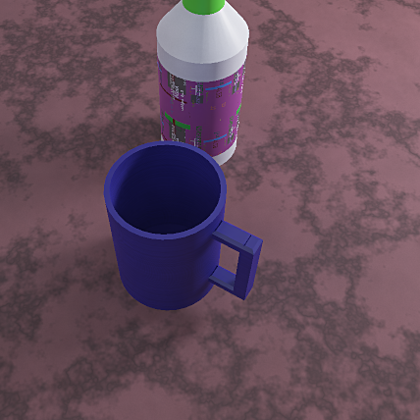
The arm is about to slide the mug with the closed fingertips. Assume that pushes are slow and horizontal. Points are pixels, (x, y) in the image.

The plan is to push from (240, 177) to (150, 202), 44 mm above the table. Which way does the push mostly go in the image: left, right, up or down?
left

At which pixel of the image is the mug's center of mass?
(175, 239)

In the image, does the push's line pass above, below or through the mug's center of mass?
Above it

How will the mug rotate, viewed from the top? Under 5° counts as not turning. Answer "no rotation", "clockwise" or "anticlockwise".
anticlockwise
